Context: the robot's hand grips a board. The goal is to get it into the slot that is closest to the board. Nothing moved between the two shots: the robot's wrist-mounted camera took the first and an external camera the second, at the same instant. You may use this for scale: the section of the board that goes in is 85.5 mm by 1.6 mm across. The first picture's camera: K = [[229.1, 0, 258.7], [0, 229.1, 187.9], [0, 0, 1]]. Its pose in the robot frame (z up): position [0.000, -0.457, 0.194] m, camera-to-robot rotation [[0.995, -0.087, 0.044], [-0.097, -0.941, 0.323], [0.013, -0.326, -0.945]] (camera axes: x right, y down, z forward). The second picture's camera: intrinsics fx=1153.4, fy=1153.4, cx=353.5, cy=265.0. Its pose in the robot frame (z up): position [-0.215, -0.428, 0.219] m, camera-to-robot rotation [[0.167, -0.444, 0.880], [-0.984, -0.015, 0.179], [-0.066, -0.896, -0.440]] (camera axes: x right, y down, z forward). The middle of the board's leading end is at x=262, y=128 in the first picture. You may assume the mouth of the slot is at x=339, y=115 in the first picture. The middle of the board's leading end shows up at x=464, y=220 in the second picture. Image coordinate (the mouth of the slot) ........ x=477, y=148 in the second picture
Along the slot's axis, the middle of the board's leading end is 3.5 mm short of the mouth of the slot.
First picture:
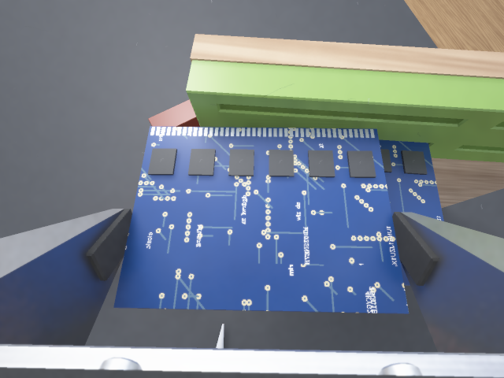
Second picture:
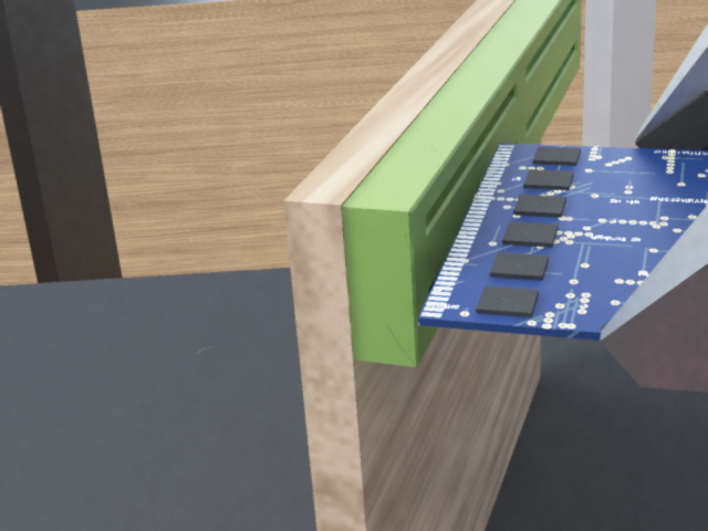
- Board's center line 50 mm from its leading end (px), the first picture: x=260, y=267
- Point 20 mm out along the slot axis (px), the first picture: x=342, y=166
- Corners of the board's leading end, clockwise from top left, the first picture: x=155, y=126, x=371, y=128, x=369, y=130, x=157, y=128
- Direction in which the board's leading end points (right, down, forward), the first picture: [0.02, -0.95, 0.32]
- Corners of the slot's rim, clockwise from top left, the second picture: x=516, y=84, x=516, y=96, x=427, y=231, x=427, y=216
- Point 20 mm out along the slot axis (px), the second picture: x=565, y=153
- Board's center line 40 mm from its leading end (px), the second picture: x=659, y=231
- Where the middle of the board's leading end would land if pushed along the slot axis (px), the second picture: x=448, y=219
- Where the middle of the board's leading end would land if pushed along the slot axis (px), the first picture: x=263, y=120
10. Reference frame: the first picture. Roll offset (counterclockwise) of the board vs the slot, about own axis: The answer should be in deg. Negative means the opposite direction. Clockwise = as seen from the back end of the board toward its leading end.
1
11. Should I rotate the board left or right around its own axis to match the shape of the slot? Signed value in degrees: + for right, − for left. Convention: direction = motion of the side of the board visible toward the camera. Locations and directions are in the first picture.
1
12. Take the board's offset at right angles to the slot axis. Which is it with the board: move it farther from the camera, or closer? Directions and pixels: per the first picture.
Move it closer to the camera, 1.0 mm.
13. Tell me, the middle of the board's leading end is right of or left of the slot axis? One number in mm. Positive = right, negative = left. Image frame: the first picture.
-28.0
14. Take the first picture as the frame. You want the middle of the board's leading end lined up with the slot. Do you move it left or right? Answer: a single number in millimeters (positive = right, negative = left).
28.0
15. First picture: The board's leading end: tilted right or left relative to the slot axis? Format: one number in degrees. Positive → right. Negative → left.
-3
